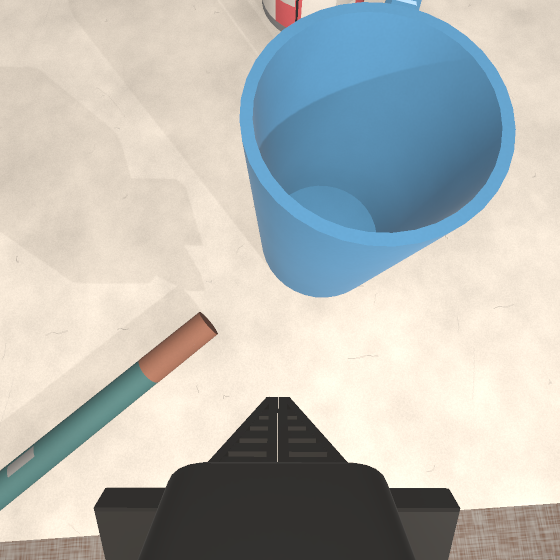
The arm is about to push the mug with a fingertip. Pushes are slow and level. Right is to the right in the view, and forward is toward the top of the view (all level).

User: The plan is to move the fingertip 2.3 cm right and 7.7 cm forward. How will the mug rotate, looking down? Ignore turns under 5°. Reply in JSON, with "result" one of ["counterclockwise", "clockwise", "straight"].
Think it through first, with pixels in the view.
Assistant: The push goes from (278, 403) to (327, 228).
In the view, it goes mostly up.
The center of mass is at (338, 194).
The push's line passes through the center of mass.
Pushing up, through the center of mass, slides it with almost no turn.
Answer: {"result": "straight"}
